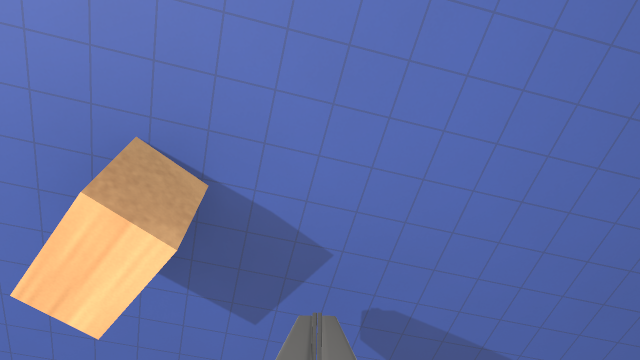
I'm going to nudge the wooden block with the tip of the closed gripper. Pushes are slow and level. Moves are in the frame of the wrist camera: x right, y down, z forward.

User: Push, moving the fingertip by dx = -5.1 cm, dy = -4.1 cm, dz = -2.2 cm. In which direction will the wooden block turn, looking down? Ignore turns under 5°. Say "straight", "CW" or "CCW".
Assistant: CCW

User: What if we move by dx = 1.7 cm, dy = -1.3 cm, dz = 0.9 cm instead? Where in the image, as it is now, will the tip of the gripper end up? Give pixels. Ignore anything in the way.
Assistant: [366, 280]
